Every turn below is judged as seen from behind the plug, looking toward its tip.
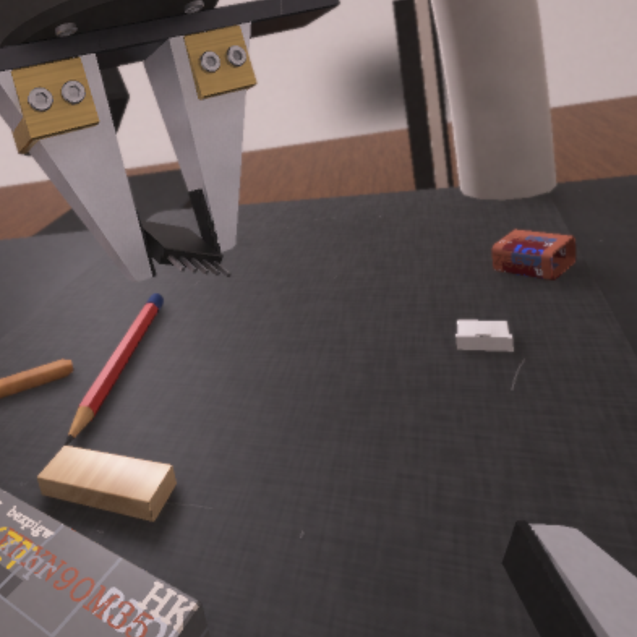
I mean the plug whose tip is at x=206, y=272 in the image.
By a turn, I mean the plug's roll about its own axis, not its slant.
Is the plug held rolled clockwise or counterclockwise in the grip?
Counterclockwise
